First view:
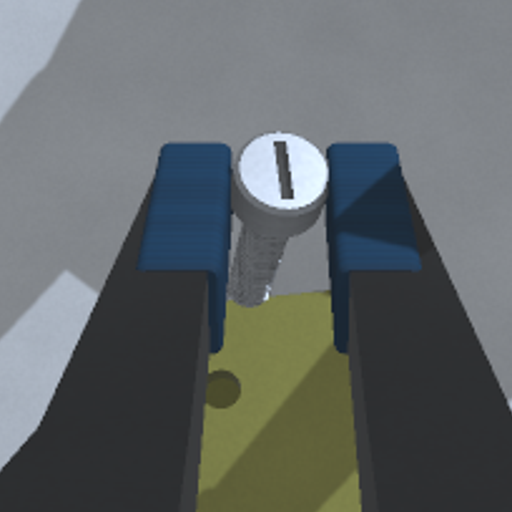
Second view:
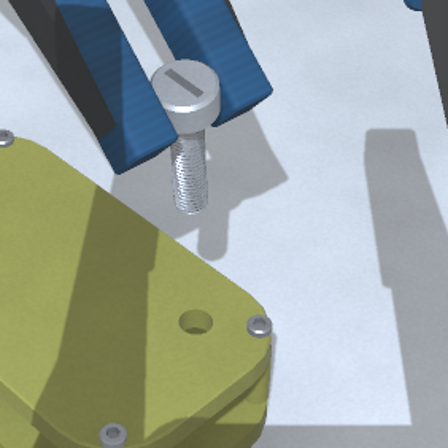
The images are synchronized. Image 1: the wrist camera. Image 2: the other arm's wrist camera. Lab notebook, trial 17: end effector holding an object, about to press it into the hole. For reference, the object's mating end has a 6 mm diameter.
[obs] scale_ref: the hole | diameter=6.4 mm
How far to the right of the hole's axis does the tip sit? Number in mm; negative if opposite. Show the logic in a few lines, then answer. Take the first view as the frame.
Tip at (248, 288), hole at (221, 389)
Gap along the axis ≈ 33.8 mm
Pushed straight in, it lands at (253, 367)
Its miss has a component of 34.0 px to the right
Scale that way ≈ 6.34 px/mm
Offset = 34.0 / 6.34 = 5.4 mm
So: 5.4
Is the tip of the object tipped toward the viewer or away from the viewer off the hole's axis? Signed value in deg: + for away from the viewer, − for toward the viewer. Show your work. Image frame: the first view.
Tip at (248, 288)
20 mm back along its center line: (271, 212)
If it were straight, that would be at (244, 226)
The difference has a component of 12.4 px away from the viewer
At about 7.6 px/mm, that's 12.4 / 7.6 = 1.6 mm
Its tail end leans asin(1.6 / 20) = 5° that way, so its tip points toward the viewer
So: -5
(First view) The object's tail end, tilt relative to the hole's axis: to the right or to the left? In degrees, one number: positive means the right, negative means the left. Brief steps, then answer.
Tip at (248, 288)
20 mm back along its center line: (271, 212)
If it were straight, that would be at (244, 226)
The difference has a component of 27.9 px to the right
At about 8.32 px/mm, that's 27.9 / 8.32 = 3.4 mm
Its tail end leans asin(3.4 / 20) = 10° that way, so its tip points to the left
So: 10
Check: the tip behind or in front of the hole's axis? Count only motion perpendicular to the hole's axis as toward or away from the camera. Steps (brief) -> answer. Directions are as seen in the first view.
The first view: tip at (248, 288), hole at (221, 389)
The second view: tip at (191, 201), hole at (195, 321)
Let g be the gap along the axis, d the offset away from the first view's camera, and s the offset to the right in the first view
s ≈ 5.4 mm
In the first view it looks 12.7 mm out along the axis: 0.3 g + 0.95 d - 0.04 s = 12.7
In the second view it looks 19.7 mm out along the axis: 0.71 g - 0.49 d - 0.51 s = 19.7
Solving: g = 33.7 mm, d = 3.0 mm
So: Behind
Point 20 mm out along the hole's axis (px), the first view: (215, 347)
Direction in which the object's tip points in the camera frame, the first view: [-0.16, 0.50, 0.85]
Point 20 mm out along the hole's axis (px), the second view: (198, 239)
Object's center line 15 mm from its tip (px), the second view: (187, 143)
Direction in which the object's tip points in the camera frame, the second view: [0.04, 0.78, 0.62]
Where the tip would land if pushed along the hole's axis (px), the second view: (186, 345)
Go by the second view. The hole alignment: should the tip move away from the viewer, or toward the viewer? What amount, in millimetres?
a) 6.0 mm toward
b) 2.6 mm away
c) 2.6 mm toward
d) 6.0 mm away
d
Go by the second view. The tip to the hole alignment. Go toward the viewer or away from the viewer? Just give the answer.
Away
